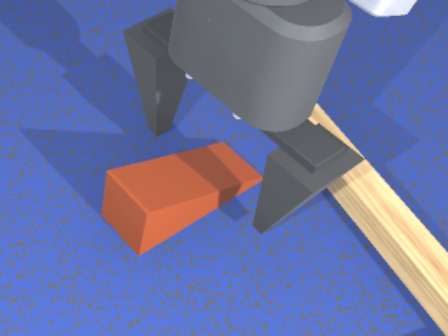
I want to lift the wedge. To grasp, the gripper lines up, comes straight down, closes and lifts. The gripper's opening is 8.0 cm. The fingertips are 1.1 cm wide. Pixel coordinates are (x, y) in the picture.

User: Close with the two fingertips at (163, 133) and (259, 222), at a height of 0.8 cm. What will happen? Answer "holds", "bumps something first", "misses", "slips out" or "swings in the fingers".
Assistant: holds
